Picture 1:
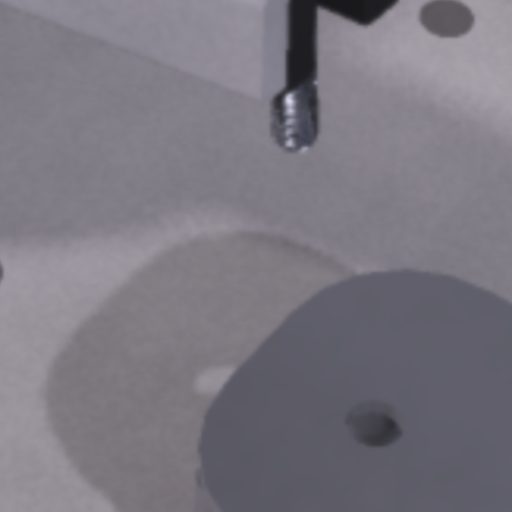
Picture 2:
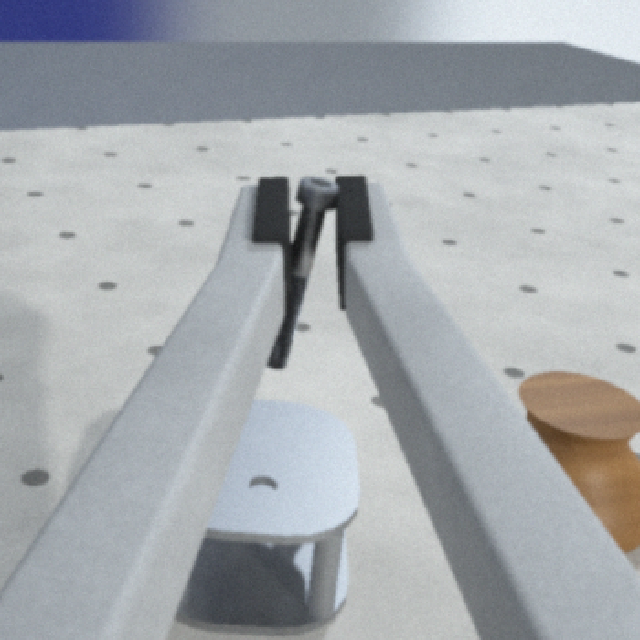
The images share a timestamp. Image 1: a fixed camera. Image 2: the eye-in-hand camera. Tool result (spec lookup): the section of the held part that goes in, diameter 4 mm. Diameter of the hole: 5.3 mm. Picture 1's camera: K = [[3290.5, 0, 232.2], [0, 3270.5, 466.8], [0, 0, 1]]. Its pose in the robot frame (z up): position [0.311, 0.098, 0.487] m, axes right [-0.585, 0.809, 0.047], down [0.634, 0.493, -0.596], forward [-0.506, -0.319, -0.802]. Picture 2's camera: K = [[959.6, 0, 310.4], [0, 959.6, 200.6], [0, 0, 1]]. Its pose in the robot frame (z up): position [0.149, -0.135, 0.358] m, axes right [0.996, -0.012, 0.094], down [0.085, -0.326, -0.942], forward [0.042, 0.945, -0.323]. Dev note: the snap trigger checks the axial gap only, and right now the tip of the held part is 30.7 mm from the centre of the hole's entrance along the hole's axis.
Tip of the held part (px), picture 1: [295, 134]
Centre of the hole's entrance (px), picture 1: [375, 423]
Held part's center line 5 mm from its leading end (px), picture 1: [294, 99]
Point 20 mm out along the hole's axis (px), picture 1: [394, 281]
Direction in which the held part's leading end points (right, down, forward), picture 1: [0.03, 0.50, 0.87]
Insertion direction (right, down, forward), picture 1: [-0.05, 0.60, 0.80]
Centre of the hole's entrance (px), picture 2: [263, 485]
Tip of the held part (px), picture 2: [274, 364]
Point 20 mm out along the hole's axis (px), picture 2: [272, 387]
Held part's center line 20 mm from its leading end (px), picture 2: [303, 249]
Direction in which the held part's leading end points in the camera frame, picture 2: [-0.23, 0.92, 0.31]
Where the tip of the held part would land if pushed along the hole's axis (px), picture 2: [259, 525]
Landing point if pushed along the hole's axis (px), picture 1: [274, 362]
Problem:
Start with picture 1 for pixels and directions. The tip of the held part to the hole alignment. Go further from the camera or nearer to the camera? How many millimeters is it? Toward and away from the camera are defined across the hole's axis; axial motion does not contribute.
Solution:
Nearer, 6 mm
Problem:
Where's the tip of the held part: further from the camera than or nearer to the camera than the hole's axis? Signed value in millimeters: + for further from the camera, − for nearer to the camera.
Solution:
6
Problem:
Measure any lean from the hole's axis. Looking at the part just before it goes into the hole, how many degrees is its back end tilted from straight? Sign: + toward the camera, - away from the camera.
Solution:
+7°
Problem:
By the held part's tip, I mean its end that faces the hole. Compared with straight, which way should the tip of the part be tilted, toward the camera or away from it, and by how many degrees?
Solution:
Toward the camera, 7°
